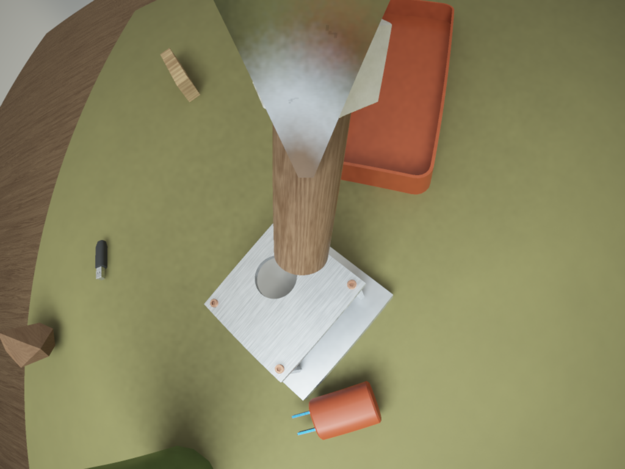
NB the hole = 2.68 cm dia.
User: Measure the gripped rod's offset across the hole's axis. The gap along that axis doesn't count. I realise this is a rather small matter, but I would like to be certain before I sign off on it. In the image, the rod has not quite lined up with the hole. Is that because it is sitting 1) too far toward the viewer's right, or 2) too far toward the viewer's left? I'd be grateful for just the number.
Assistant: 1
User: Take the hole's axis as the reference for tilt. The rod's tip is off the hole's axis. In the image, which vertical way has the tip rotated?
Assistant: Down
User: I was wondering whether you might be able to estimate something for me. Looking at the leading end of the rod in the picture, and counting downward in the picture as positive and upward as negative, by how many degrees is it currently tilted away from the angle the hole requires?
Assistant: +22°
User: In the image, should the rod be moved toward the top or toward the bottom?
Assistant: Bottom
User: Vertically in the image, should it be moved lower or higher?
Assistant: Lower
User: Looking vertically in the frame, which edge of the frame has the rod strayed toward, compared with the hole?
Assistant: The top edge
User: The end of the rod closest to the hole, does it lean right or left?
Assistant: It leans left.
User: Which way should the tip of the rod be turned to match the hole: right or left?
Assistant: Right
